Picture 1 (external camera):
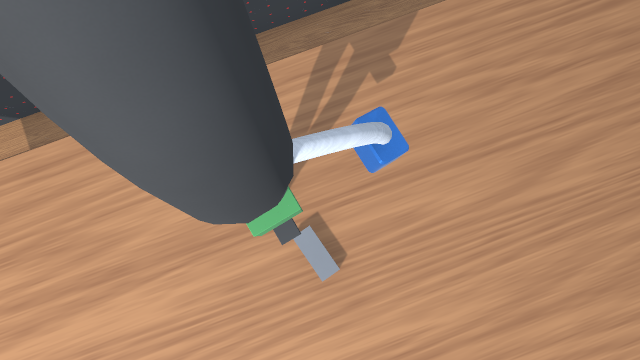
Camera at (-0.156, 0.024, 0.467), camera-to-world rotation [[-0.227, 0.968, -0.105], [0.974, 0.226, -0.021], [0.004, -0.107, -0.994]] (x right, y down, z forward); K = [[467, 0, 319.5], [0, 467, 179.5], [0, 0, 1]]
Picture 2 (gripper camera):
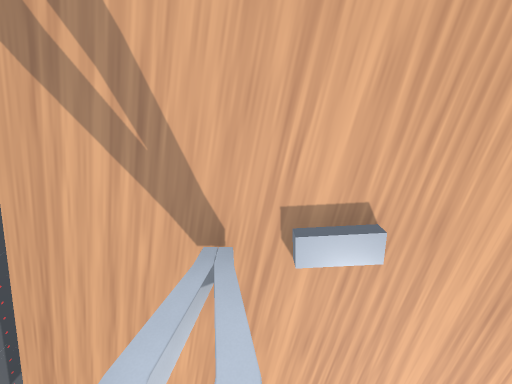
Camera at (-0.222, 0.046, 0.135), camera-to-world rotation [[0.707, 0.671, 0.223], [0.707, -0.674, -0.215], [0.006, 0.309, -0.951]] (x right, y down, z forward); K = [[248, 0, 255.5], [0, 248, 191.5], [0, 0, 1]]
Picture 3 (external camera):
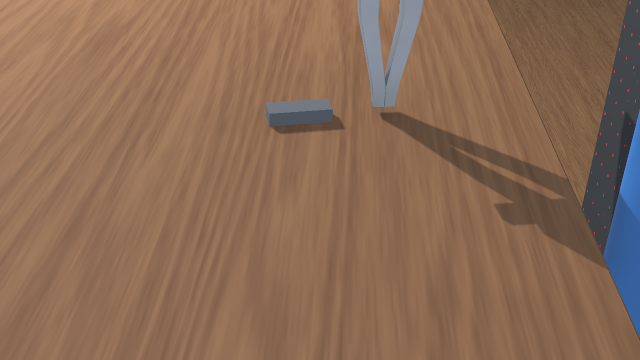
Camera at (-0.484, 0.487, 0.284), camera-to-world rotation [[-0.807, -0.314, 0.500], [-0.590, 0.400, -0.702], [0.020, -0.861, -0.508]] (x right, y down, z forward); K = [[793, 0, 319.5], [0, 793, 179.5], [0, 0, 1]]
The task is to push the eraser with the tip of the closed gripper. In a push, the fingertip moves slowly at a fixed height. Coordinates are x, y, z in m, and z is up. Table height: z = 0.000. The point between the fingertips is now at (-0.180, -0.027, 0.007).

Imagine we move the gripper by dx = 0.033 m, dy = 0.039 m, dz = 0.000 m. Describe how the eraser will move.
It slides along with almost no turn.
